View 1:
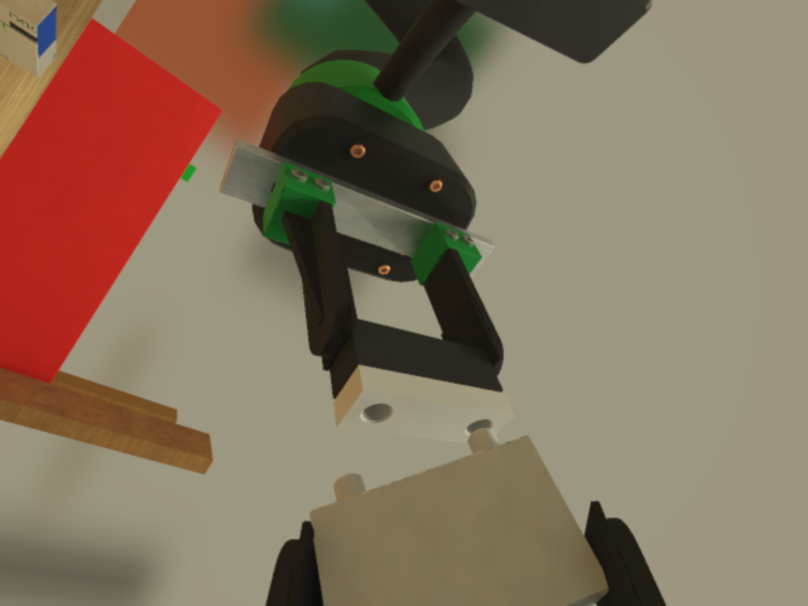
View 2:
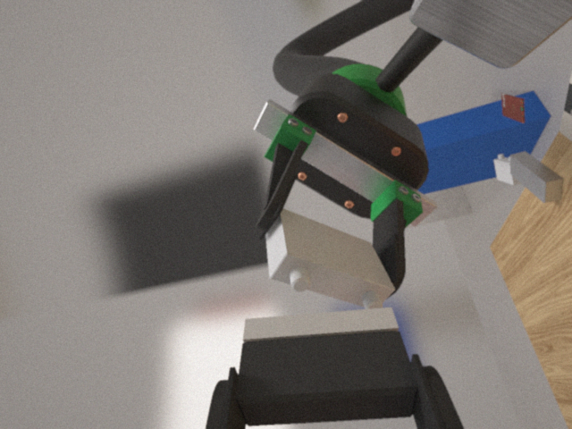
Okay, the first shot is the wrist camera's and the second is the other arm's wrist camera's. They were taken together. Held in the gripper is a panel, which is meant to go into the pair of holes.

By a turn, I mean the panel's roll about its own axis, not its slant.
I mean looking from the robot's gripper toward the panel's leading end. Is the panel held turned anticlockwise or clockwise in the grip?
clockwise
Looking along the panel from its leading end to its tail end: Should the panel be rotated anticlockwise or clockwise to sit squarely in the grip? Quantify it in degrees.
clockwise, 2 degrees
